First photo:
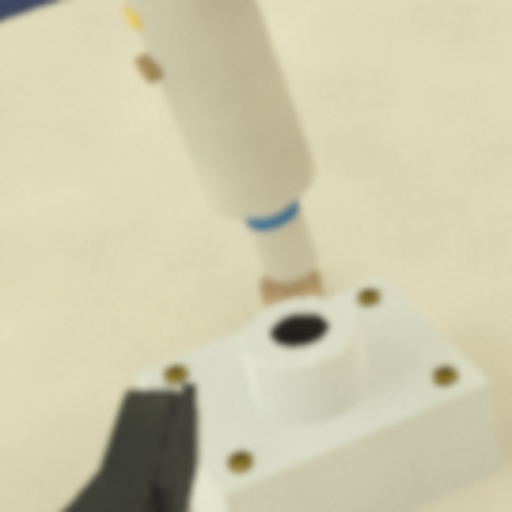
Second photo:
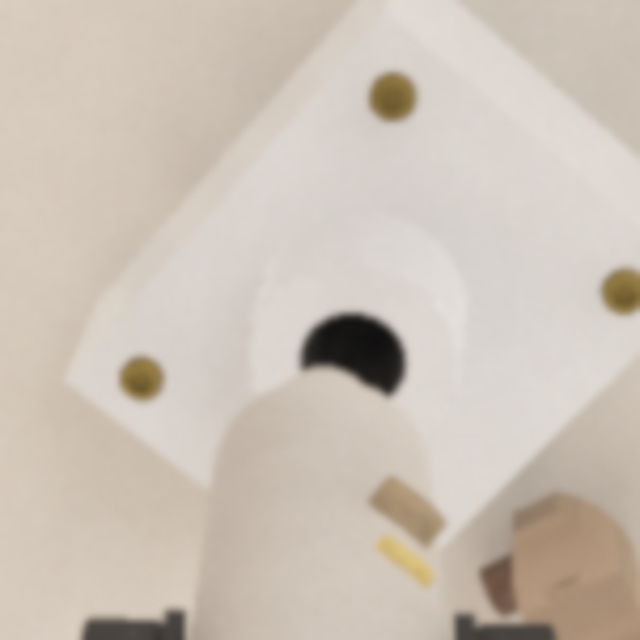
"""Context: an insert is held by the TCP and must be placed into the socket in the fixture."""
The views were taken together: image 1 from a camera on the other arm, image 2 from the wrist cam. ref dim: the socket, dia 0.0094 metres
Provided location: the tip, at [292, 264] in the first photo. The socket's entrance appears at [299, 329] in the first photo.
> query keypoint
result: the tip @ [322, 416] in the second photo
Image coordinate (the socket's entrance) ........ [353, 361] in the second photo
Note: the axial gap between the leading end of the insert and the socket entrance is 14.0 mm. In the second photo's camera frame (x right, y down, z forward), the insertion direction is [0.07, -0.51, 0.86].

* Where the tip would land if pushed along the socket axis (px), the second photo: [335, 350]

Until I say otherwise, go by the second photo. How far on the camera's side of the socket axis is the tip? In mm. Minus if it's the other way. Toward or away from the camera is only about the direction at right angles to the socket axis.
0.8
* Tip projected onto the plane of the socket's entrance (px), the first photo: [305, 334]
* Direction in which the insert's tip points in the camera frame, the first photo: [0.25, 0.71, 0.66]
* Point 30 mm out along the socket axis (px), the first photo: [269, 174]

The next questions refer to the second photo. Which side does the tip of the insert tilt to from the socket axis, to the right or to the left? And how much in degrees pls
Left, 3°

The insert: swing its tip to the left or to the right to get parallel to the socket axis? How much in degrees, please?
Right, 3°

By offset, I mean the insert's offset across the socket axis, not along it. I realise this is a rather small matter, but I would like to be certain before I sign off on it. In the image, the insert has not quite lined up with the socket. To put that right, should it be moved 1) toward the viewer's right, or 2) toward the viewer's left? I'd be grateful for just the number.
1

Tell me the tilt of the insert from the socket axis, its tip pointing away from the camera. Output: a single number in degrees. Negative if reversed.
8

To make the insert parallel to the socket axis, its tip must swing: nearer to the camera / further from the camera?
Nearer
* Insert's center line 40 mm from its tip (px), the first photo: [213, 55]
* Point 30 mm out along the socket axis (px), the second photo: [325, 514]
